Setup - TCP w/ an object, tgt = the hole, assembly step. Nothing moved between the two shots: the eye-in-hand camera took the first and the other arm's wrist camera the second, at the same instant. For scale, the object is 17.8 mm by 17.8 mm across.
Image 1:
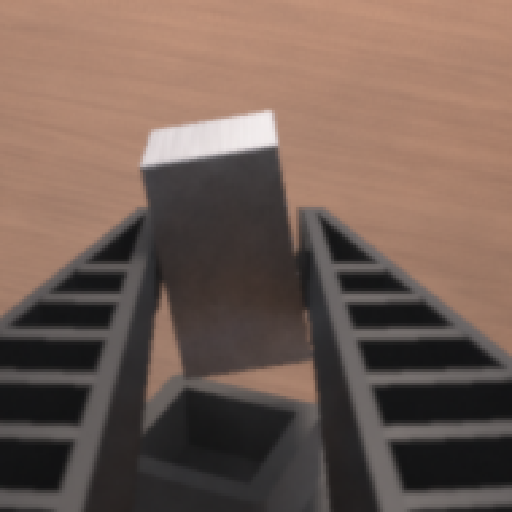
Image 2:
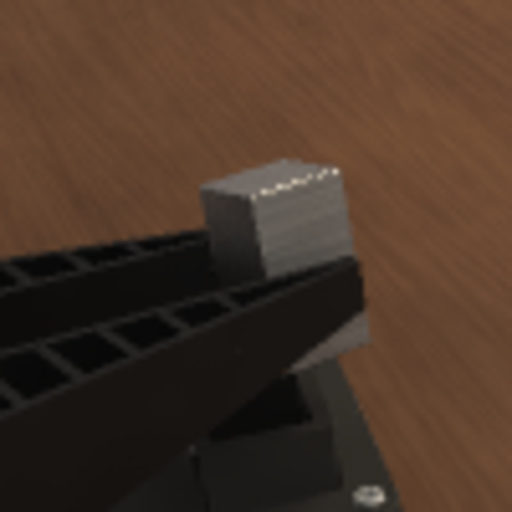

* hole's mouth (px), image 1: (214, 432)
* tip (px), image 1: (247, 342)
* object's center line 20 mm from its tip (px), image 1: (224, 215)
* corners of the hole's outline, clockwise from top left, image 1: (185, 386), (297, 412), (249, 484), (127, 451)
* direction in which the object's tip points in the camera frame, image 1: [0.17, 0.95, 0.26]
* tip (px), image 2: (302, 350)
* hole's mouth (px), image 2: (254, 407)
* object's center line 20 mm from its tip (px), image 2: (280, 241)
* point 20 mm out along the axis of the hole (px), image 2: (235, 308)
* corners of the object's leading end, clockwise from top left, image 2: (234, 357), (316, 326), (371, 342), (286, 376)
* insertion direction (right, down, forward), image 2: [0.12, 0.85, 0.51]
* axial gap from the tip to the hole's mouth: 9.7 mm
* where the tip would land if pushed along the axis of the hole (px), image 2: (310, 397)
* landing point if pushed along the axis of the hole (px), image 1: (247, 397)
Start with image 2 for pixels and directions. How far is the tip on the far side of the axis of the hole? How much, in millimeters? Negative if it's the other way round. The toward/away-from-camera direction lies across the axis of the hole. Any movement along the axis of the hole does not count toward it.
0.0
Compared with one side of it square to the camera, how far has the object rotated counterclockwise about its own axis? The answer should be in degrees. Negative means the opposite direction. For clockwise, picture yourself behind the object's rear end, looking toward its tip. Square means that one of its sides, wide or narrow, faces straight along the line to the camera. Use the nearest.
29.1
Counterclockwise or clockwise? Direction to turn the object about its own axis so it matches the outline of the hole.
clockwise
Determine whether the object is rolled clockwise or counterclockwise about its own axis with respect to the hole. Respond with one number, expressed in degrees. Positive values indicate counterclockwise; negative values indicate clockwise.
23.7
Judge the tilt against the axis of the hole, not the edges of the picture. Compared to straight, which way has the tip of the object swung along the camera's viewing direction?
Toward the camera
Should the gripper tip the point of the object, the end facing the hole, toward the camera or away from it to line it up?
Away from it
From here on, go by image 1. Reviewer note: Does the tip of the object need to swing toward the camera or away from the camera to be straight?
The tip needs to swing 3.7° away from the camera.
